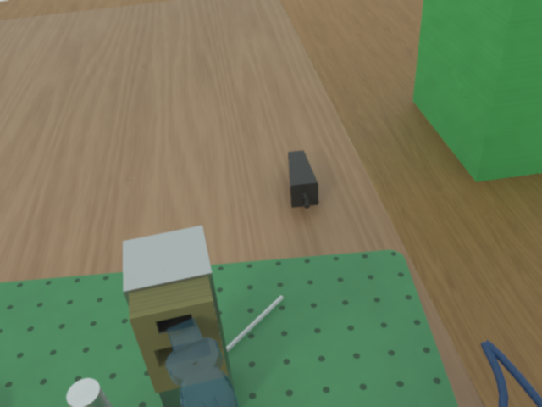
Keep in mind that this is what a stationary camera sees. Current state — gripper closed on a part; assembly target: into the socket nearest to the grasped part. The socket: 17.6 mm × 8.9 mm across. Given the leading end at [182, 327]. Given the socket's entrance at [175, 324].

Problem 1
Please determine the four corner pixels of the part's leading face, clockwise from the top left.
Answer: [167, 329], [193, 317], [196, 325], [170, 336]
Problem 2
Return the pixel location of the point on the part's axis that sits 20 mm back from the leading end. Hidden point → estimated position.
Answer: [192, 354]
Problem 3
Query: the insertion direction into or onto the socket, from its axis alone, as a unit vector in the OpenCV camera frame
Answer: [-0.22, -0.59, 0.78]
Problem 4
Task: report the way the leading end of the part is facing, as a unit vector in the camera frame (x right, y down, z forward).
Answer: [-0.38, -0.51, 0.77]
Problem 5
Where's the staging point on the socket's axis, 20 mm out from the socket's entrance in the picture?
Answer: [178, 354]
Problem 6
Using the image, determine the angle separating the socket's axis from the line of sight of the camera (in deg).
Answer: 49
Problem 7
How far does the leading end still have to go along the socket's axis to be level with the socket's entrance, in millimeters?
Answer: 3.2 mm
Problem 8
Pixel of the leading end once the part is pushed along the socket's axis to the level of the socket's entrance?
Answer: [181, 322]
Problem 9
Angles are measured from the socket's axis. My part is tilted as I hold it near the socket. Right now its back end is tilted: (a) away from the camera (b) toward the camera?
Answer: b
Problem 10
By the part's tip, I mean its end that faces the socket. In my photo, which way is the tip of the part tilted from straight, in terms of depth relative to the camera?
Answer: Away from the camera
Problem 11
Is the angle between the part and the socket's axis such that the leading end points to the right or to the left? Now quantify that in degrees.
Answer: 9 degrees left
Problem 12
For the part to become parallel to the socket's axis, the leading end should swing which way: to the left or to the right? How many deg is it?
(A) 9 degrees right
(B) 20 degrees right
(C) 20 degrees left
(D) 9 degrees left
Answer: A
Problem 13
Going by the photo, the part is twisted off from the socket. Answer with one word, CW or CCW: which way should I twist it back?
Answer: CW
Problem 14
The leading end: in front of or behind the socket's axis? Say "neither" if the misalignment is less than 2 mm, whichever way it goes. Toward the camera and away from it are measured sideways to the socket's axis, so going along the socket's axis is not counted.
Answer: neither
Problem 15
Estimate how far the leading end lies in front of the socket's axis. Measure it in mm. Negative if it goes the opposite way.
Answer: +0.4
